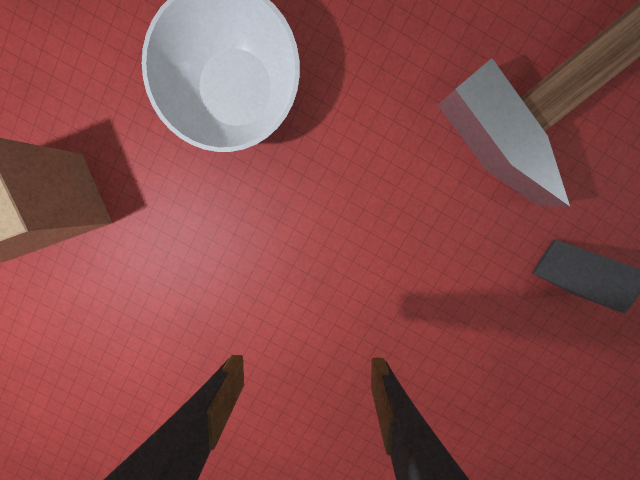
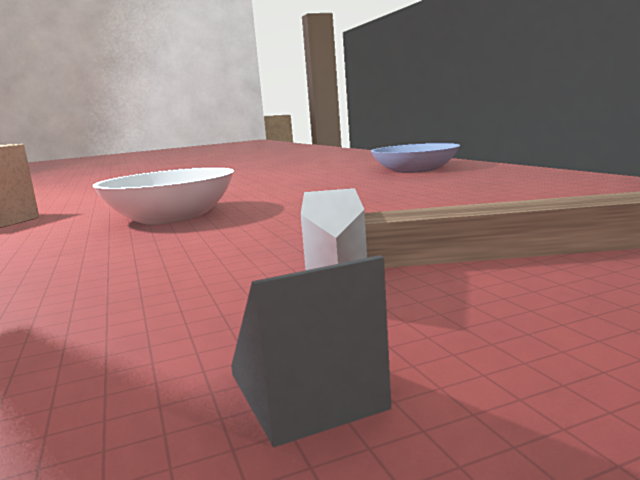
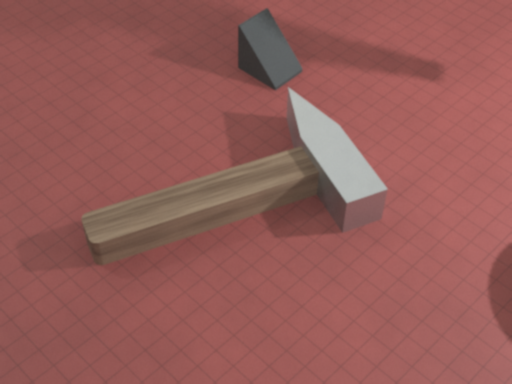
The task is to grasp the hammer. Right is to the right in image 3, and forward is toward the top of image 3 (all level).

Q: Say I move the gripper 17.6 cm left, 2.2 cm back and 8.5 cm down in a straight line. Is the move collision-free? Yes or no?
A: Yes
